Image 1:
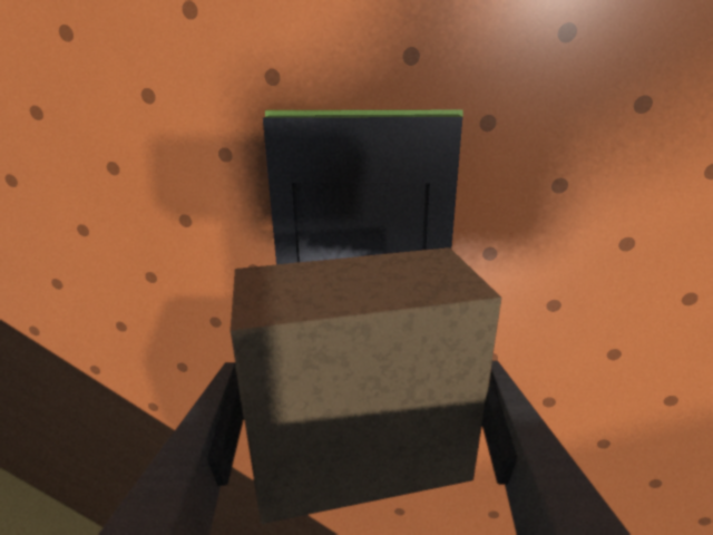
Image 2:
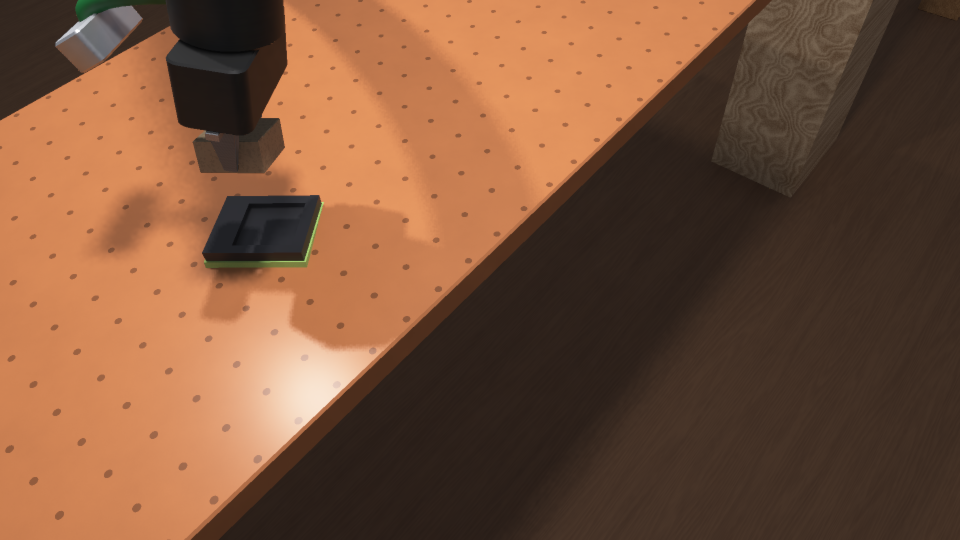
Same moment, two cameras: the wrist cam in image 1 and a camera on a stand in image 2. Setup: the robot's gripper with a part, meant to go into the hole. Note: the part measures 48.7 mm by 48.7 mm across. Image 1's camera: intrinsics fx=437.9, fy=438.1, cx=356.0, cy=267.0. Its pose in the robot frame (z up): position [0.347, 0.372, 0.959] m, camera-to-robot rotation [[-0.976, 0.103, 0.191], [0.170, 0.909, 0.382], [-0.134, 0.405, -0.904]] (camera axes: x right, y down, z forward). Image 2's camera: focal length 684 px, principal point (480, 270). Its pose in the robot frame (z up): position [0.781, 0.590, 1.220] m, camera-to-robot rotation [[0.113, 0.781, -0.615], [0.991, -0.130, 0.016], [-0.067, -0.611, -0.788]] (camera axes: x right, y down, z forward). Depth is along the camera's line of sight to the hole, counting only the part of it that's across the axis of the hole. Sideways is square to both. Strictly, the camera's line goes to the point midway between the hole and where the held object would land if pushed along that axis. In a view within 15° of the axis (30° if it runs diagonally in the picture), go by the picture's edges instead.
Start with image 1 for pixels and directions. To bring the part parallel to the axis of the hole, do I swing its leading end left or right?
Right
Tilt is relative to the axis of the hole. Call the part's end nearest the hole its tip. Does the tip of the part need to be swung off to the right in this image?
Yes.
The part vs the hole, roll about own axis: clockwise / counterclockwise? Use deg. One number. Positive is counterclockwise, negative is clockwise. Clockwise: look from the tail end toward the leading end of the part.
0.0
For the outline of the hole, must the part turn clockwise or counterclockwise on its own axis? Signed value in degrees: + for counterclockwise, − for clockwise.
0.0
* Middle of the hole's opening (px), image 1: (360, 247)
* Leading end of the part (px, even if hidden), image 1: (348, 346)
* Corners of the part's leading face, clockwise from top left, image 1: (238, 269), (446, 249), (432, 404), (260, 433)
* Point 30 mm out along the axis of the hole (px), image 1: (355, 281)
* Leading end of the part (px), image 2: (244, 160)
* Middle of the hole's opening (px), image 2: (269, 223)
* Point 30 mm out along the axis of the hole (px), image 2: (258, 196)
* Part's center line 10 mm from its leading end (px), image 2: (241, 148)
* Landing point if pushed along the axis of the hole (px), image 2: (269, 223)
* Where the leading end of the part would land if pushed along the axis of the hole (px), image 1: (362, 247)
